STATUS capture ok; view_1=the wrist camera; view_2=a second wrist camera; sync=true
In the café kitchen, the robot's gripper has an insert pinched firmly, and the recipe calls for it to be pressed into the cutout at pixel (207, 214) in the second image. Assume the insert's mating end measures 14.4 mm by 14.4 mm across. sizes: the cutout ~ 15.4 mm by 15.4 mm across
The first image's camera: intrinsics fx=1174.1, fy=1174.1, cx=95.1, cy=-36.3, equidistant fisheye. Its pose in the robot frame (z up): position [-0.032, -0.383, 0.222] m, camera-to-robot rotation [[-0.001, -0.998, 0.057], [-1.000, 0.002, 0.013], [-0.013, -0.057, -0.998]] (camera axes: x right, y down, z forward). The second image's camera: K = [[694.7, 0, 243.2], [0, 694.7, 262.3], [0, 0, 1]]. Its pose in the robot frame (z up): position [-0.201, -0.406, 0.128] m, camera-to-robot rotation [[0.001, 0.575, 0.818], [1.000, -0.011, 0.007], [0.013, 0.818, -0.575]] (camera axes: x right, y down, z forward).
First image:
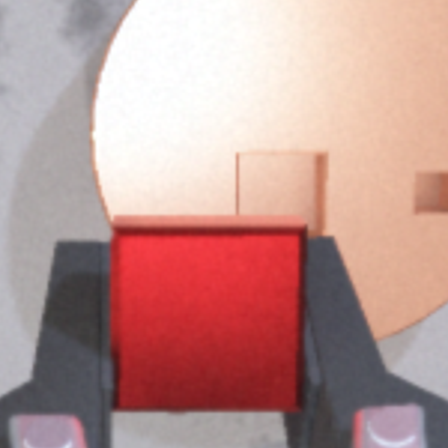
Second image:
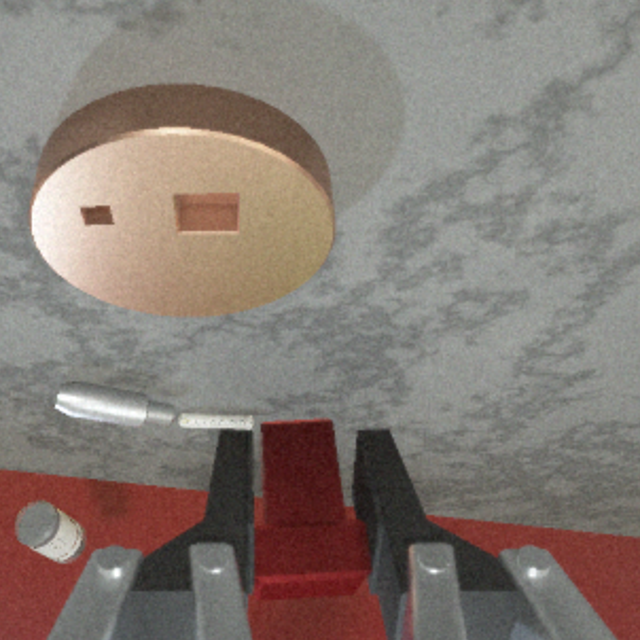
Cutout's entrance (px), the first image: (281, 197)
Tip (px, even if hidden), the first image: (199, 269)
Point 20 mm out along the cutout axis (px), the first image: (299, 214)
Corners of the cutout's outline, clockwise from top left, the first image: (239, 154), (324, 153), (323, 238), (238, 240)
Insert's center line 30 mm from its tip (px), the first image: (209, 323)
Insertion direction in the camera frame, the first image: [0.01, 0.06, 1.00]
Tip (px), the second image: (294, 431)
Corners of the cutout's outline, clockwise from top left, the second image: (174, 195), (237, 194), (237, 232), (179, 233)
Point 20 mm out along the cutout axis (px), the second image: (205, 279)
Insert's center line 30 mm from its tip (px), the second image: (310, 589)
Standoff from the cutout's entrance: 58.6 mm
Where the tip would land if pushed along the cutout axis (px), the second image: (281, 211)
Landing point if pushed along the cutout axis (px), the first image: (174, 203)

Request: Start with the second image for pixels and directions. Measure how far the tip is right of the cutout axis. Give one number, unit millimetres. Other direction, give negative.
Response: 19.1

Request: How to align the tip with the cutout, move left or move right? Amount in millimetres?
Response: Left, 19.1 mm

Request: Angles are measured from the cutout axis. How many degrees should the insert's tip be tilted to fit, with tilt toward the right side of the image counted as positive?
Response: 3°

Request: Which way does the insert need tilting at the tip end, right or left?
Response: Right

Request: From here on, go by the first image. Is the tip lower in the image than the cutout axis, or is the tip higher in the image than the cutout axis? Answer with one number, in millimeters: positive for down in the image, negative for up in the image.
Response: 0.8

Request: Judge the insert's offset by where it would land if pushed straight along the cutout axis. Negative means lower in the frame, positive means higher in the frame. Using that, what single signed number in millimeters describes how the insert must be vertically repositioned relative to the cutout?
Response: +0.8 mm

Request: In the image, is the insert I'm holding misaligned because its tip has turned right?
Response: Yes

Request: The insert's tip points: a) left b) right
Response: b
